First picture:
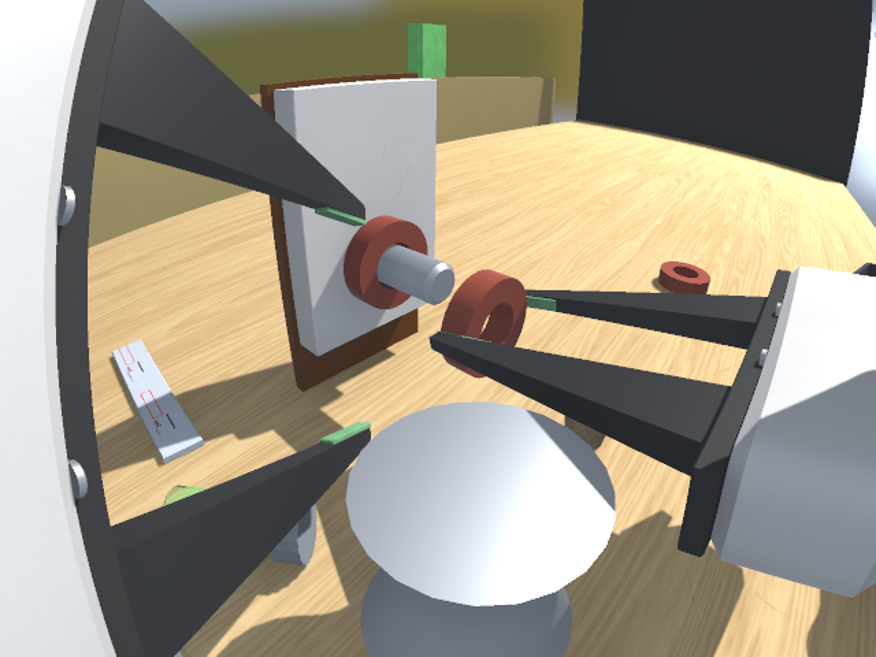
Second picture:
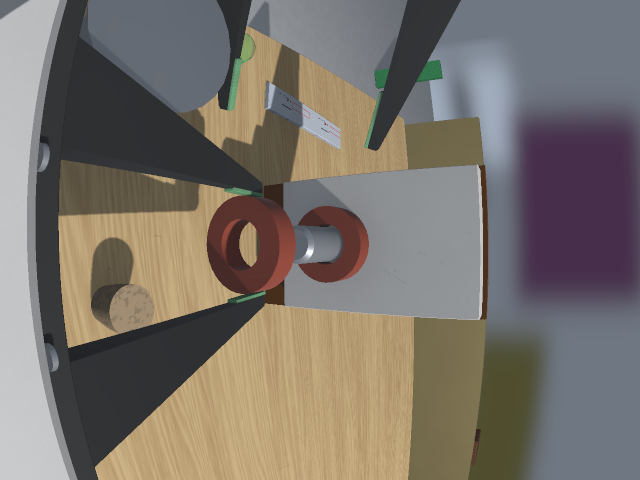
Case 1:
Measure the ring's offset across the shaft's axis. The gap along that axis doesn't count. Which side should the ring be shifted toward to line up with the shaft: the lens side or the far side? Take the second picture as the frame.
the lens side
